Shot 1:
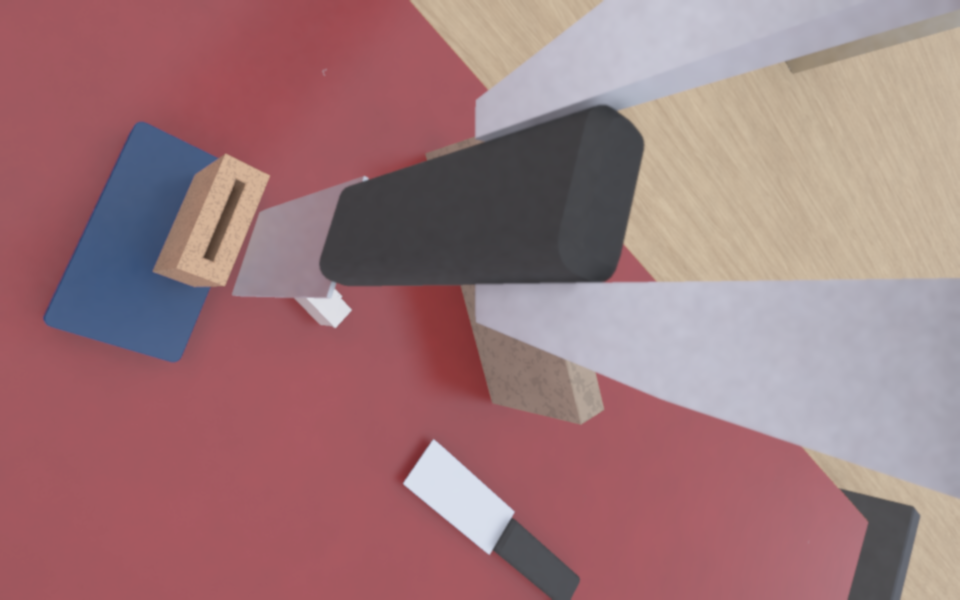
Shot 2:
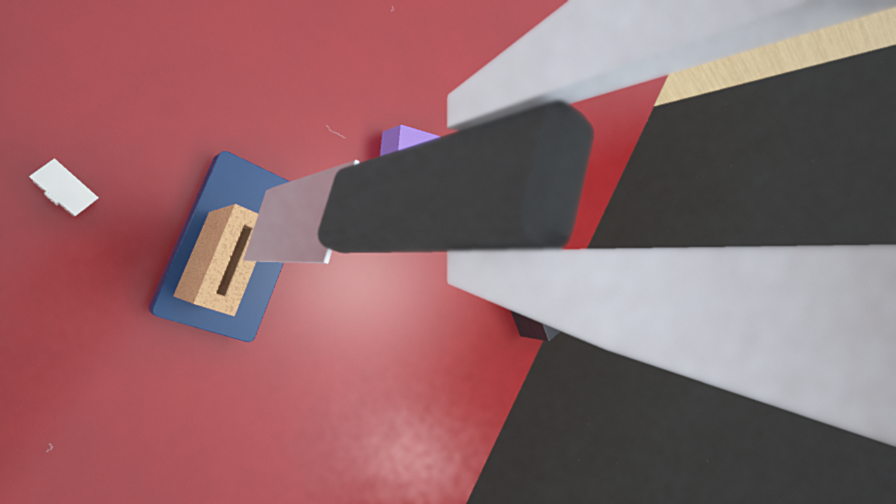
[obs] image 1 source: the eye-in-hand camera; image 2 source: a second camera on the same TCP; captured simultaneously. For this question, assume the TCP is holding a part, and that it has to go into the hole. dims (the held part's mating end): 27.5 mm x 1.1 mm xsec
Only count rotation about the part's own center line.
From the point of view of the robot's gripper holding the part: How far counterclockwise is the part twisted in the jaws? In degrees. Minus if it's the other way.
-18

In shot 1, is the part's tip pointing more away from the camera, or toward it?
Away

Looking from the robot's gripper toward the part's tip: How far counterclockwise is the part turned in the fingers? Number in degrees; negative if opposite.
-18
